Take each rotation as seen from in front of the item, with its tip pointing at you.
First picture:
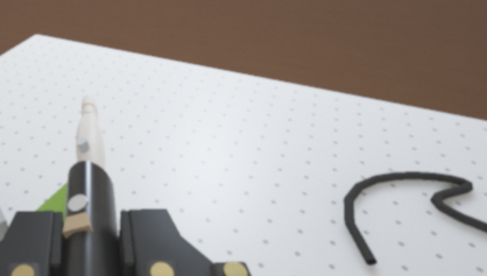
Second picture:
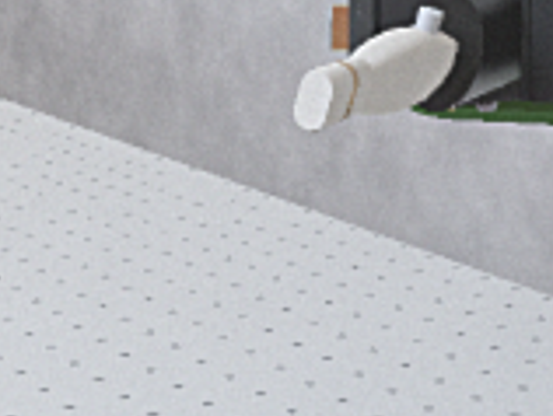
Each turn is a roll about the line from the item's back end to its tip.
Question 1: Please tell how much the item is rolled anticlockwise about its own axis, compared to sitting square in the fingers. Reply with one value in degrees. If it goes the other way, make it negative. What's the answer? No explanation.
-19
